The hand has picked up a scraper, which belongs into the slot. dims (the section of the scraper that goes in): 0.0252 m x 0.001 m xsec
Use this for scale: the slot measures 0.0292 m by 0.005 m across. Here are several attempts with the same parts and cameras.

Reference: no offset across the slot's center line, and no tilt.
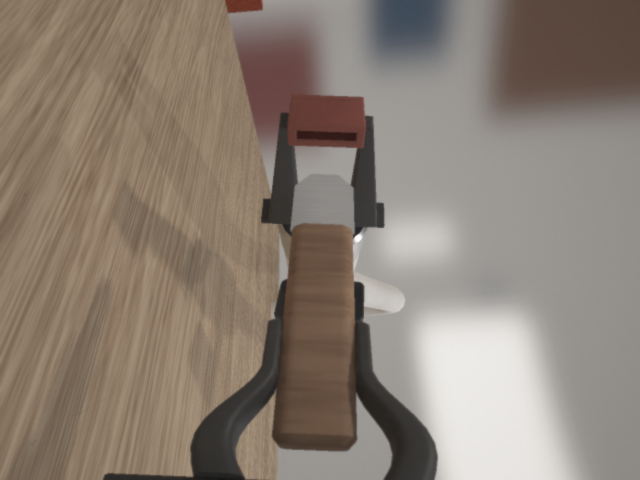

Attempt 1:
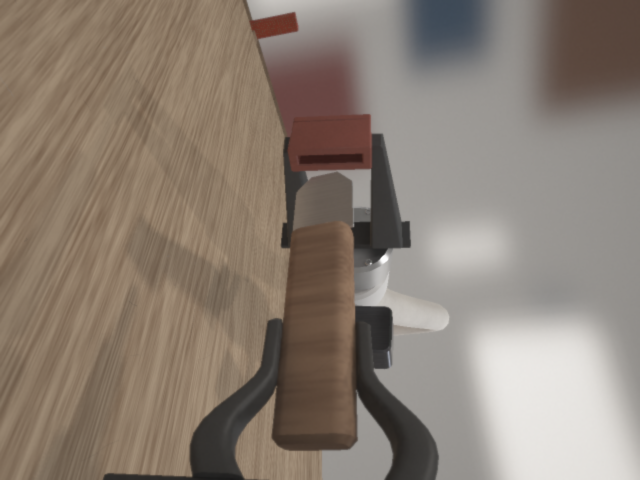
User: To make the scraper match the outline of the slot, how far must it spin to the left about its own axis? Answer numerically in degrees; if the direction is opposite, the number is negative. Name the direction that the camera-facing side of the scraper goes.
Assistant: -13

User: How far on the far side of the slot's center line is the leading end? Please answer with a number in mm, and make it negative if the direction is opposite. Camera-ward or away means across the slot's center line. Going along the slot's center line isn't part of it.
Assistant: 2.0

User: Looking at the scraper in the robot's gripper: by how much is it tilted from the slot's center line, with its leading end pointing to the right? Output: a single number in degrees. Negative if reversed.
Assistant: -2
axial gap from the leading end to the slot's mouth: 8.1 mm

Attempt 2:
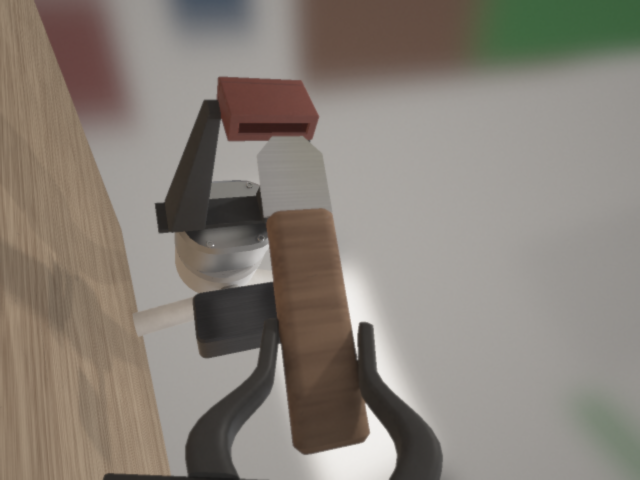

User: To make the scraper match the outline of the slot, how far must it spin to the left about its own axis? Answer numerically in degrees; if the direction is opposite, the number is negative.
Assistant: -7

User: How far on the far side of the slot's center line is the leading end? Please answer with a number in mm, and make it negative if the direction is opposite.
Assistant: -4.1

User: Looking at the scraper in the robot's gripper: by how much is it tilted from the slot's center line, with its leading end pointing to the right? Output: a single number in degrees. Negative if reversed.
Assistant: 12
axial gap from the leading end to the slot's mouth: 11.1 mm

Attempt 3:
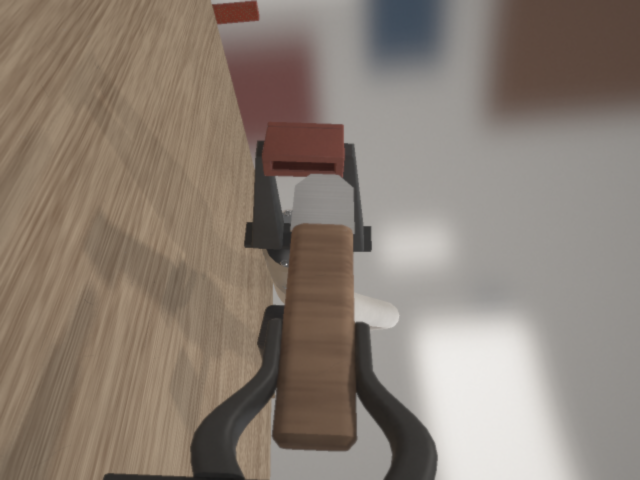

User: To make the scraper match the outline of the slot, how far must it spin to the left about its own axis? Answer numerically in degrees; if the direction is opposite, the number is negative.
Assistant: 0

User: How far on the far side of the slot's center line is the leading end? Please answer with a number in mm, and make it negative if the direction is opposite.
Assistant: -3.0

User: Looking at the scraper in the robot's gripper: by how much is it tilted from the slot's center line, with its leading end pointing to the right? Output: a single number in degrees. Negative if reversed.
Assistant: 0
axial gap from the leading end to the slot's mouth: 7.7 mm

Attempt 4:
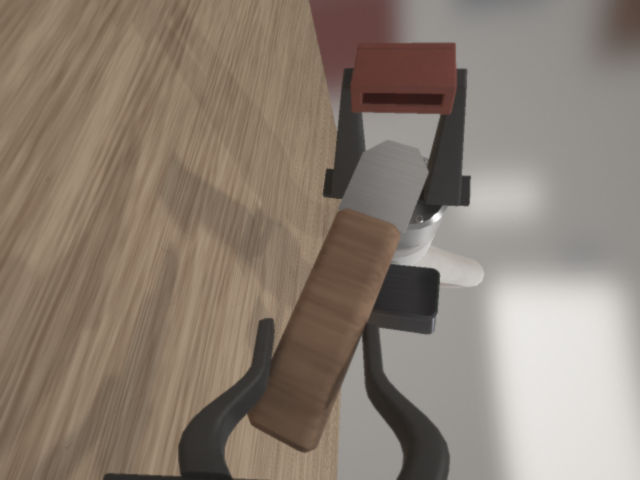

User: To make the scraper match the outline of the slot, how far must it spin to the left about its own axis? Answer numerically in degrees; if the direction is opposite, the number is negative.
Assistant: 1

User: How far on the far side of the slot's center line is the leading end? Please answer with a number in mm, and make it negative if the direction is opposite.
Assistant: 9.5

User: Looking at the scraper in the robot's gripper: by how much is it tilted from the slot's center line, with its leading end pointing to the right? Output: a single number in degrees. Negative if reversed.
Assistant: 16
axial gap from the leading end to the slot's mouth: 12.9 mm

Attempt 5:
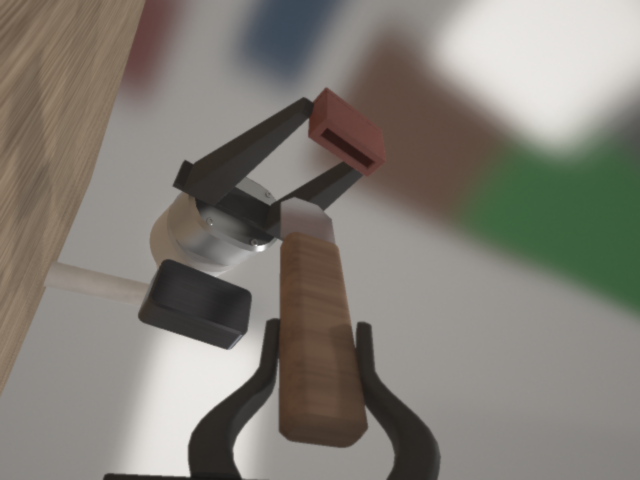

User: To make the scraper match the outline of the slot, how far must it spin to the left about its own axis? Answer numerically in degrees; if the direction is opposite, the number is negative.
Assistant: -13

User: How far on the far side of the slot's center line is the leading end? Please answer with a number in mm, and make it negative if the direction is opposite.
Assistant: 19.8

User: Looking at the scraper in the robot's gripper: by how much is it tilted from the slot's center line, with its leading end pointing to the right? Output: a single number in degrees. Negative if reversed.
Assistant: -5
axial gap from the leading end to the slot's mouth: 13.8 mm

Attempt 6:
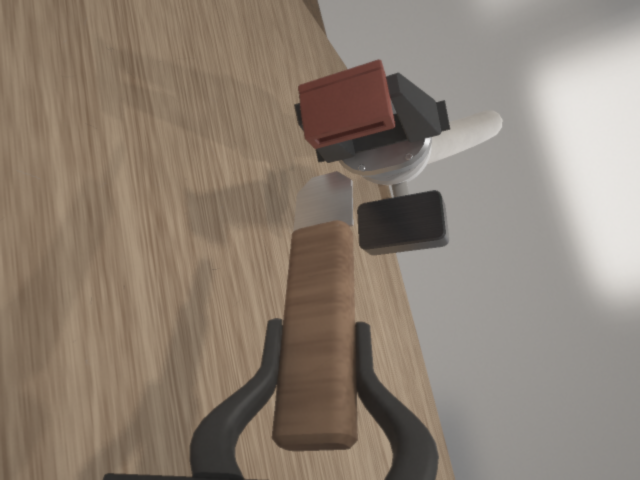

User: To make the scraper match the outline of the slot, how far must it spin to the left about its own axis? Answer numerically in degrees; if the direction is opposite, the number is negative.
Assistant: -1

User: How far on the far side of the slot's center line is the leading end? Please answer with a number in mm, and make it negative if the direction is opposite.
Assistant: 8.4

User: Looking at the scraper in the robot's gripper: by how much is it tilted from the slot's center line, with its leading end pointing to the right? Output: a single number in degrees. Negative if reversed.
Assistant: 6
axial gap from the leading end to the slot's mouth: 13.5 mm
